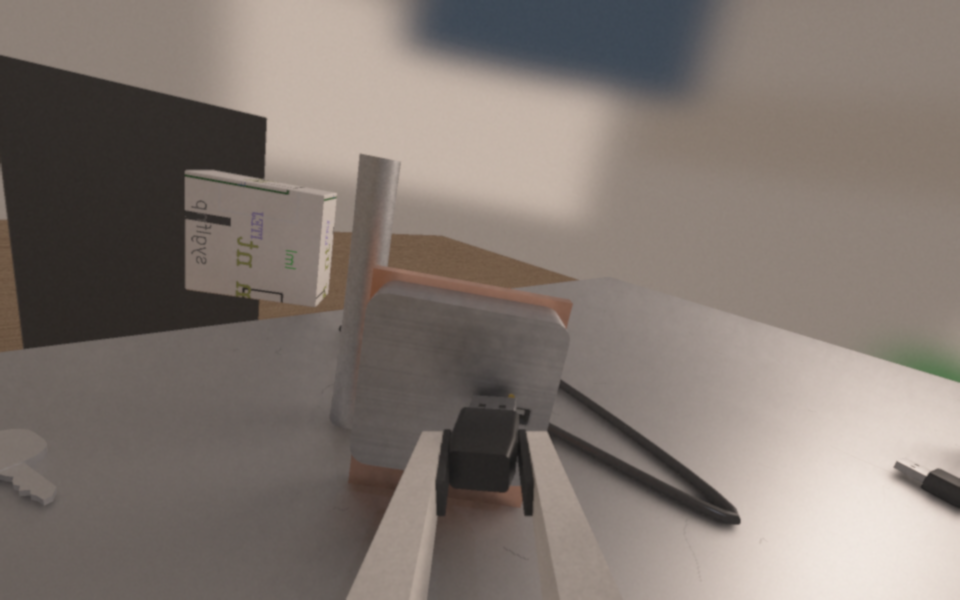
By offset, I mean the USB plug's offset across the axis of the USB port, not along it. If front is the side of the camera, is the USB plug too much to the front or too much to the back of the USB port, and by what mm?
Too much to the front, 5.4 mm.
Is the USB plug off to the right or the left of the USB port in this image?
The left
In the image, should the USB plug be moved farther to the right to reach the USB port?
Yes
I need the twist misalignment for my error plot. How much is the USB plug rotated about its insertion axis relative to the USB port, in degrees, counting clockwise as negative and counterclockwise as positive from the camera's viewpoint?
11°
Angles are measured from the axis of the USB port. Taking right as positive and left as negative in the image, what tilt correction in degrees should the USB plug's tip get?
-8°
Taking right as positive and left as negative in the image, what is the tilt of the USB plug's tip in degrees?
8°
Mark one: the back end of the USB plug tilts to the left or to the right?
left
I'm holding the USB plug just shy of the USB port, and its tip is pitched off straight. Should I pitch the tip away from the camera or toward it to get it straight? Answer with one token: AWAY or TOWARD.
TOWARD
